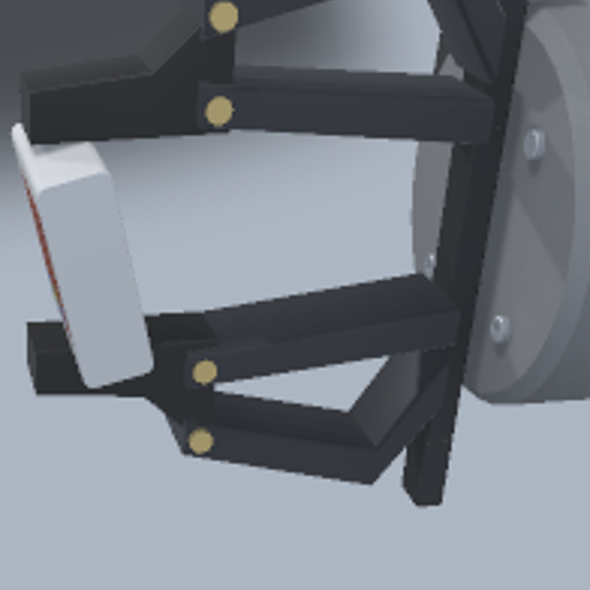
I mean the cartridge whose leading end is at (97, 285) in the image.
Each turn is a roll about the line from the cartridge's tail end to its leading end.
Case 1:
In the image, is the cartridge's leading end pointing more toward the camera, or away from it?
toward
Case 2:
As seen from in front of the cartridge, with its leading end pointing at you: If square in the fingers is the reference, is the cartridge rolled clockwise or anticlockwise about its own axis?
anticlockwise
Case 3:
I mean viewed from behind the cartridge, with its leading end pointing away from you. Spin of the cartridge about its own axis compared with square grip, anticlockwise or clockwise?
clockwise
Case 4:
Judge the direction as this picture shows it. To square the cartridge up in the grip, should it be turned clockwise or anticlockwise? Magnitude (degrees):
clockwise, 13.1 degrees
